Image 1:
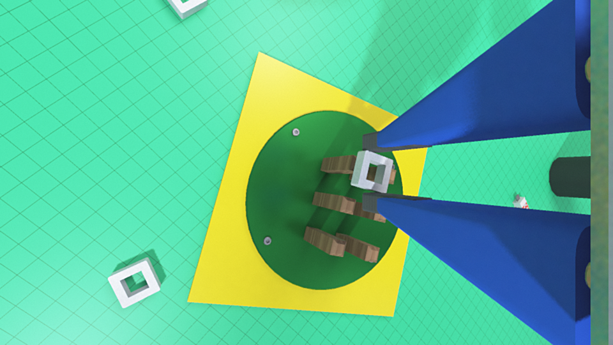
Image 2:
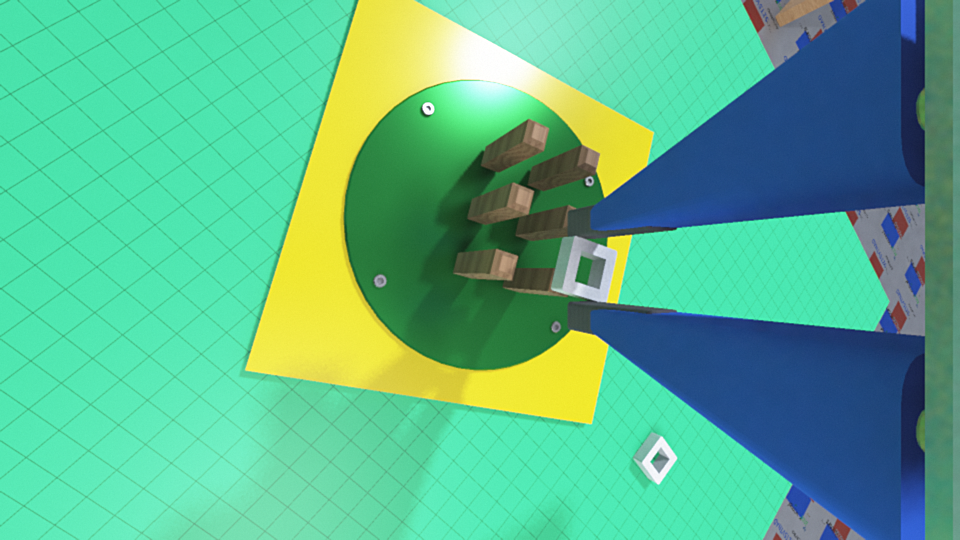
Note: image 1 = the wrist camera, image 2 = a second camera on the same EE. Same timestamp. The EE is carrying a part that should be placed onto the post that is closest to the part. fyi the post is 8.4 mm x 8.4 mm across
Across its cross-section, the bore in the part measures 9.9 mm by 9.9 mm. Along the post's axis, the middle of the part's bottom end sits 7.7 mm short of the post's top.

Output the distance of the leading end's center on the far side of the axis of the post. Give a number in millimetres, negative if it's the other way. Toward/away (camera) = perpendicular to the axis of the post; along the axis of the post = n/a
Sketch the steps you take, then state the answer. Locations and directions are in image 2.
Image 2: leading end at [577, 270], post at [563, 282]
Image 1: leading end at [367, 172], post at [359, 164]
Let g be the gap along the axis, d the offset away from image 2's camera, and s the offset downward in image 2
s ≈ -4.3 mm
In image 2 it looks 4.4 mm out along the axis: 0.58 g + 0.82 d + 0.02 s = 4.4
In image 1 it looks 4.1 mm out along the axis: 0.58 g - 0.81 d + 0.06 s = 4.1
Solving: g = 7.6 mm, d = 0.1 mm
Answer: +0.1
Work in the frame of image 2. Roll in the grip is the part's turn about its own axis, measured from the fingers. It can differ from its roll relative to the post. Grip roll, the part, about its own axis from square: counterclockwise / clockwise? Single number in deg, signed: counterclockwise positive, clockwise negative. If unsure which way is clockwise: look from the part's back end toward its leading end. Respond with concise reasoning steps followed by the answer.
Across its leading end, its midline runs from [571, 296] to [583, 244]
Square in the fingers, that would run from [577, 297] to [577, 243]
So it's rolled about 15° clockwise
Answer: -15
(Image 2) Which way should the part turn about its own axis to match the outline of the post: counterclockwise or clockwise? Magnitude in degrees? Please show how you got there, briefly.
Across its leading end, its midline runs from [571, 296] to [583, 244]
Matched to the post, that would run from [571, 296] to [583, 244]
So it's rolled about 0°
Answer: 0 degrees
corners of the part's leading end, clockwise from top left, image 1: [357, 150], [384, 160], [377, 193], [350, 184]
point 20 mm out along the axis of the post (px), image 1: [384, 163]
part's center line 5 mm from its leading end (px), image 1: [374, 172]
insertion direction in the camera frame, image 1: [-0.40, 0.00, 0.91]
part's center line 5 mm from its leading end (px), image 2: [587, 270]
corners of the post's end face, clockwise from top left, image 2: [559, 273], [570, 277], [567, 291], [556, 287]
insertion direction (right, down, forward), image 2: [-0.40, 0.00, 0.91]
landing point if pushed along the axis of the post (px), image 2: [564, 270]
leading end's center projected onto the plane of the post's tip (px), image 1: [359, 172]
